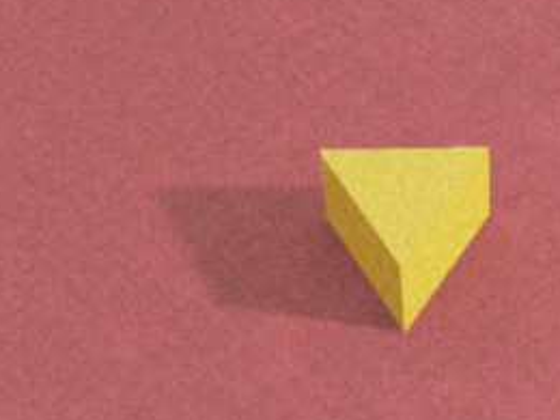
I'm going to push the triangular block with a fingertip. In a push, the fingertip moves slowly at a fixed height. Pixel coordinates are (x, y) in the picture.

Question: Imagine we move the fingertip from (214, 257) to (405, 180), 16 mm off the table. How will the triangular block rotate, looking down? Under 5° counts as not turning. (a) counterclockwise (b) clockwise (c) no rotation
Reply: b
